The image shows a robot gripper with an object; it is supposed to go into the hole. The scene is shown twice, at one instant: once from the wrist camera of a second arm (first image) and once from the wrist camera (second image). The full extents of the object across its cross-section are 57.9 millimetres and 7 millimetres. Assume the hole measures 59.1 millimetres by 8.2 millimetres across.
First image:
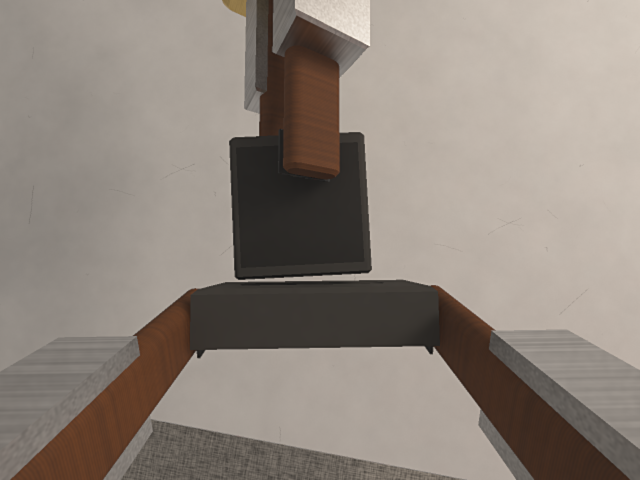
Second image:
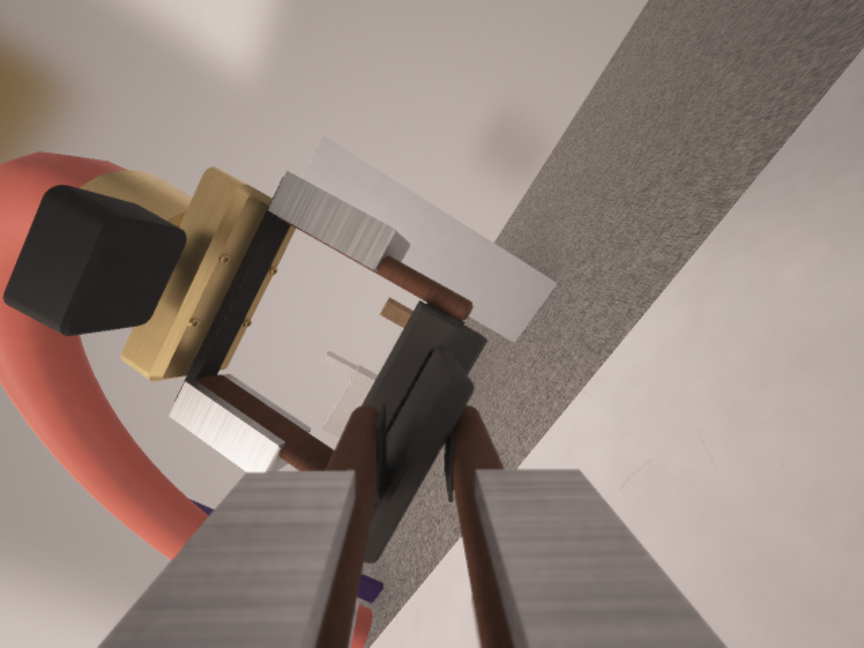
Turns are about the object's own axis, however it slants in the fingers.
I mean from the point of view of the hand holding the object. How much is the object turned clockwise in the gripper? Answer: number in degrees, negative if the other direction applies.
+28
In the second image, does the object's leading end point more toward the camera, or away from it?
away
